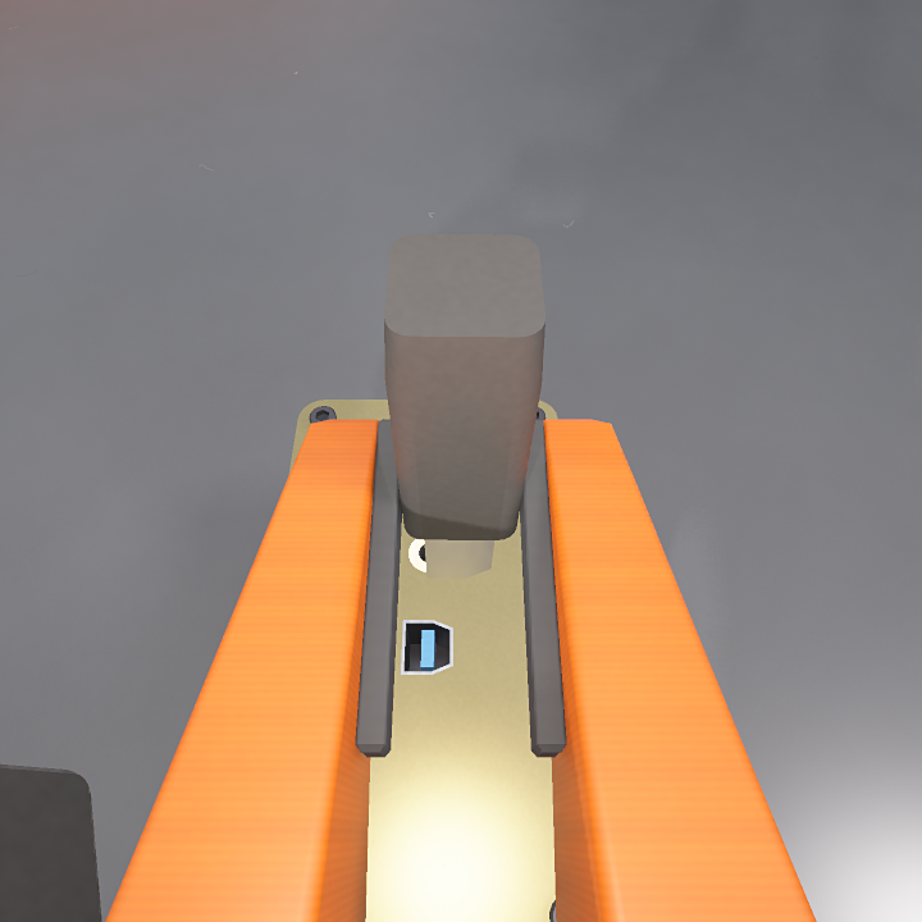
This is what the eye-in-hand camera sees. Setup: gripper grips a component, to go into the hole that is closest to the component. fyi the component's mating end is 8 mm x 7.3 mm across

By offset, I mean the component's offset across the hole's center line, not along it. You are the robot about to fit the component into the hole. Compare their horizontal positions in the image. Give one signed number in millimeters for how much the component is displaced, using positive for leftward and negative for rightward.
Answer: -5.4 mm
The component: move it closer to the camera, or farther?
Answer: Farther
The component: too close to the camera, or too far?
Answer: Too close
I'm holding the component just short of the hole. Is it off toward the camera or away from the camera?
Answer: It's off toward the camera.
